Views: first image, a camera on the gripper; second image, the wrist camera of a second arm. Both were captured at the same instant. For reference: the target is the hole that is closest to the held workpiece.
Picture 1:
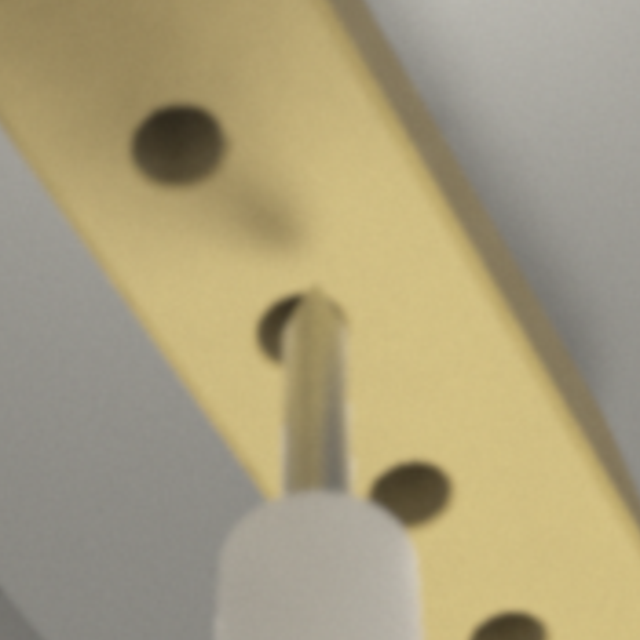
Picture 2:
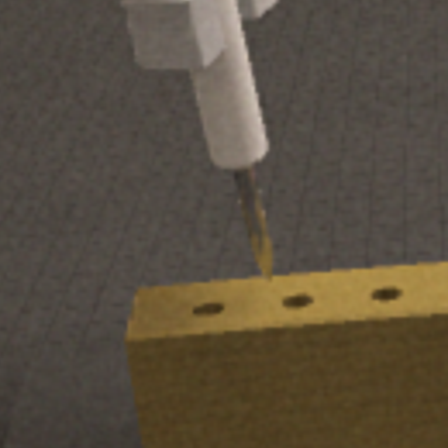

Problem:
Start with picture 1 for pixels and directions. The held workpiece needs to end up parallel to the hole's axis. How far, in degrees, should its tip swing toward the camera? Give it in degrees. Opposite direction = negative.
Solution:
+4
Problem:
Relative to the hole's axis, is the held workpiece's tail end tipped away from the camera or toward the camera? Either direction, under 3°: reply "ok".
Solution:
toward
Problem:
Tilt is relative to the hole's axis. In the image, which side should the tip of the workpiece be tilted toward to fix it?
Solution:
Left
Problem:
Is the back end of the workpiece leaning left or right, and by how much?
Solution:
Left, 8°
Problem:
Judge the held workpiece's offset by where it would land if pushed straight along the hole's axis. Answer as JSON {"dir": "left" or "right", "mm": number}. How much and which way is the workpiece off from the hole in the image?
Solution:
{"dir": "right", "mm": 2}
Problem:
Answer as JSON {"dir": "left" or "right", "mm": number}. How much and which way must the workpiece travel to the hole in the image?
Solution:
{"dir": "left", "mm": 2}
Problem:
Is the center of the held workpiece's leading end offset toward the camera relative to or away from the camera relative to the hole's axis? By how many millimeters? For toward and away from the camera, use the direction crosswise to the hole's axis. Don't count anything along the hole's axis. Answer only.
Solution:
toward, 6 mm
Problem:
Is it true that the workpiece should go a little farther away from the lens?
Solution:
Yes
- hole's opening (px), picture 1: [301, 332]
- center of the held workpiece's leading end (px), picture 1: [315, 287]
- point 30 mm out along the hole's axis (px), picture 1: [374, 608]
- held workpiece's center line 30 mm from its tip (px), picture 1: [318, 556]
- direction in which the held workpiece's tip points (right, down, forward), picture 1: [0.00, -0.47, 0.88]
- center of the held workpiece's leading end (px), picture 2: [270, 281]
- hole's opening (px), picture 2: [297, 300]
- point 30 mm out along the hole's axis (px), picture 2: [284, 168]
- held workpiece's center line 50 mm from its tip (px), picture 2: [220, 70]
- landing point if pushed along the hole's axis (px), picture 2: [271, 295]
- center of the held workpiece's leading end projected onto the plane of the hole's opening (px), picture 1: [307, 260]
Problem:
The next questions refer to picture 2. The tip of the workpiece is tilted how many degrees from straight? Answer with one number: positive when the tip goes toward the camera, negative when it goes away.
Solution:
-6°
